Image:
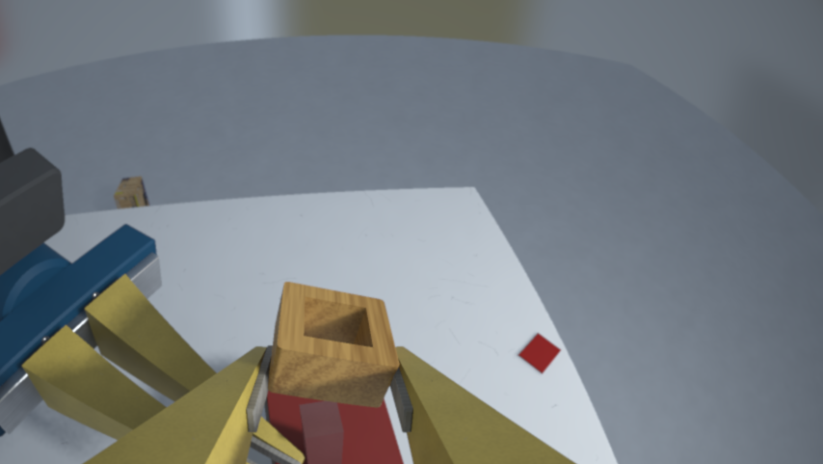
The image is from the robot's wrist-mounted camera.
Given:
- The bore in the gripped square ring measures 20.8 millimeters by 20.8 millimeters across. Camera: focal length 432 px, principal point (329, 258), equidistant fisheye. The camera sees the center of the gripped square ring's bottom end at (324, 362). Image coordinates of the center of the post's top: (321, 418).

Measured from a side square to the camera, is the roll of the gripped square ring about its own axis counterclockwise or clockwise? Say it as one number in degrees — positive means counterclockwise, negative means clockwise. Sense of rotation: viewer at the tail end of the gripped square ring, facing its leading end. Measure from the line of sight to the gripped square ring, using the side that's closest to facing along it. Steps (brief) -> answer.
Across its leading end, its midline runs from (271, 353) to (374, 370)
Square to the camera, that would run from (273, 346) to (374, 378)
So it's rolled about 13° counterclockwise
Answer: 13
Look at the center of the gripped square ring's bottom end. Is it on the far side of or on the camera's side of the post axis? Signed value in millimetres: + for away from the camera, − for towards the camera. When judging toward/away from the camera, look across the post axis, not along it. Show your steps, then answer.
Leading end at (324, 362), post at (321, 418)
Gap along the axis ≈ 38.1 mm
Pushed straight on, it lands at (325, 414)
Its miss has a component of 3.7 px away from the camera
Scale that way ≈ 2.18 px/mm
Offset = 3.7 / 2.18 = 1.7 mm
Answer: 1.7
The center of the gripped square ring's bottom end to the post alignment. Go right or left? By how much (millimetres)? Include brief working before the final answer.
Leading end at (324, 362), post at (321, 418)
Gap along the axis ≈ 38.1 mm
Pushed straight on, it lands at (325, 414)
Its miss has a component of 4.1 px right
Scale that way ≈ 2.49 px/mm
Offset = 4.1 / 2.49 = 1.6 mm
Answer: Left, 1.6 mm
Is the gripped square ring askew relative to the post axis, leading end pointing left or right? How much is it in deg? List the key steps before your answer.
Leading end at (324, 362)
10 mm back along its center line: (331, 340)
If it were straight, that would be at (323, 345)
The difference has a component of 7.7 px right
At about 3.16 px/mm, that's 7.7 / 3.16 = 2.4 mm
Its tail end leans asin(2.4 / 10) = 14° that way, so its leading end points left
Answer: Left, 14 deg
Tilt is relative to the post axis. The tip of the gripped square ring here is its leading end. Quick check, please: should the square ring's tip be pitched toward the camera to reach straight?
No
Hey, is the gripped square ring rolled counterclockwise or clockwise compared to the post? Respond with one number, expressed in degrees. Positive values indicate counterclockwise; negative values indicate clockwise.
-11
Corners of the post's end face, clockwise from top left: (299, 404), (336, 399), (343, 431), (305, 438)
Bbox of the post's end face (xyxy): [299, 399, 343, 438]
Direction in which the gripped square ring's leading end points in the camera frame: [-0.24, 0.86, 0.45]
